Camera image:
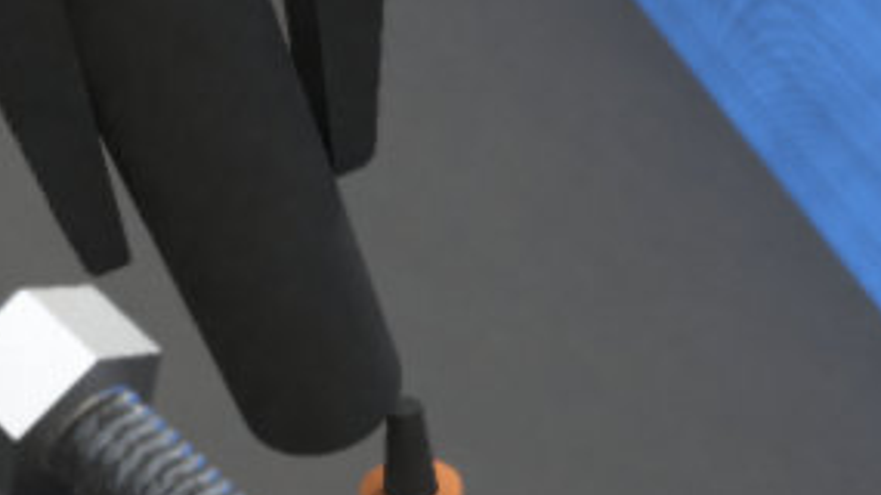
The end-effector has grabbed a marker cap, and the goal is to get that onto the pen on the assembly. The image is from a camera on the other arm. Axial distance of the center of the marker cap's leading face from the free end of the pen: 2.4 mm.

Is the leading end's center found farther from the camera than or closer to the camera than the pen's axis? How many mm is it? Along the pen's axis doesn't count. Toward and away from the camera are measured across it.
0 mm

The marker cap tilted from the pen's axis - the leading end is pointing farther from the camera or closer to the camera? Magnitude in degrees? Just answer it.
18° farther

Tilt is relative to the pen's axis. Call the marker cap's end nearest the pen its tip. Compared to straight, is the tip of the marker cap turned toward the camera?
No

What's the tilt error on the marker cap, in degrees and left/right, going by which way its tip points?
10° right

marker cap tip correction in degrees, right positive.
-10

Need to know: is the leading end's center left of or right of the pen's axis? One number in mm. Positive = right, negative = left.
-6

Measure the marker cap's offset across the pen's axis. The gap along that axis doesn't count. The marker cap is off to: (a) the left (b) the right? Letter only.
a
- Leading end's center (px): (321, 389)
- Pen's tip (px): (404, 406)
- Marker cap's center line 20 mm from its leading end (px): (243, 206)
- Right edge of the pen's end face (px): (421, 404)
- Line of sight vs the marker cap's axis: 40°
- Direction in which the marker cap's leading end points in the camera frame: [0.15, 0.48, 0.87]
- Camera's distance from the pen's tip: 13.6 cm
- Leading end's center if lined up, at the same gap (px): (402, 379)
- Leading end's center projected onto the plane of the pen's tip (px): (325, 416)
